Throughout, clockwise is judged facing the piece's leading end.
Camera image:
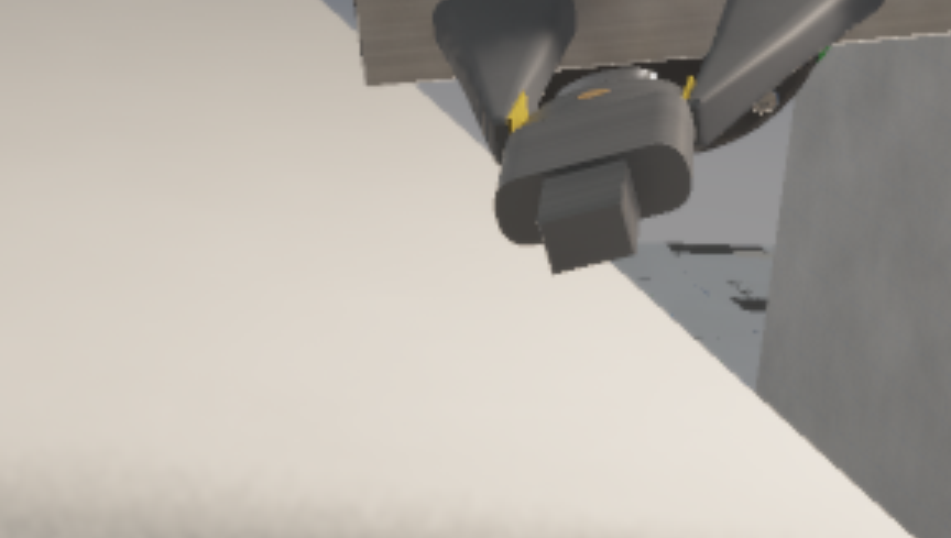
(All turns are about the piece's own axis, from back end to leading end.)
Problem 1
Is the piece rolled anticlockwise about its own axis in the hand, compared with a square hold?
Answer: yes
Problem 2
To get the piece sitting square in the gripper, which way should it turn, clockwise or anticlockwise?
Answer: clockwise
